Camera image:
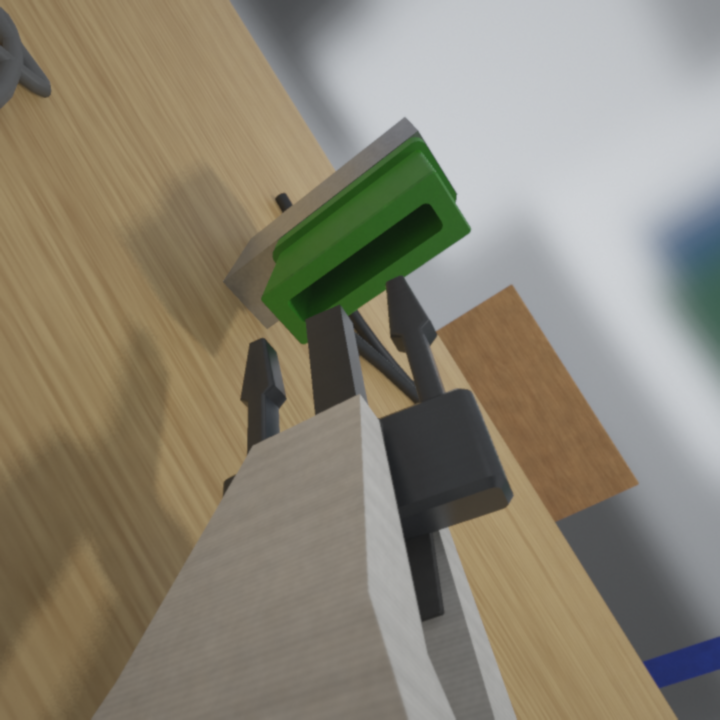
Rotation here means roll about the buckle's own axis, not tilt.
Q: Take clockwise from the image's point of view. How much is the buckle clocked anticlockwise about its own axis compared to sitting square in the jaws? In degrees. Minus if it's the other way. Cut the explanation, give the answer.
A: -5

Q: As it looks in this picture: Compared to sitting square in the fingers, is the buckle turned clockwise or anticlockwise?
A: clockwise

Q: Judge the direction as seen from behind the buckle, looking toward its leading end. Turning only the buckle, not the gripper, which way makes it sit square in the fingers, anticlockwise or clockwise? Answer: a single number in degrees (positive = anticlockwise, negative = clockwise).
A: 5

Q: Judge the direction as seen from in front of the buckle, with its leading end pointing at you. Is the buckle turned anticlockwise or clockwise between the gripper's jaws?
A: anticlockwise
